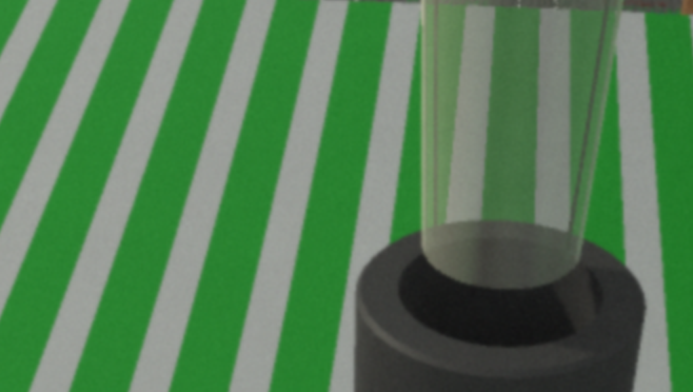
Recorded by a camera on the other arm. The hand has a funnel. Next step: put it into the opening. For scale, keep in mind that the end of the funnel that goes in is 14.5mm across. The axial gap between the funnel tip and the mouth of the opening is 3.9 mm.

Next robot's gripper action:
It's lined up and straight, so slide it straight in.
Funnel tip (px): [501, 247]
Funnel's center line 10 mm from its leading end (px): [511, 121]
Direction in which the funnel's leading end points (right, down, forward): [0.00, 0.77, 0.64]
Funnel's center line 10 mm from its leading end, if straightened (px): [511, 121]
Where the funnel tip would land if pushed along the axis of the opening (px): [497, 292]
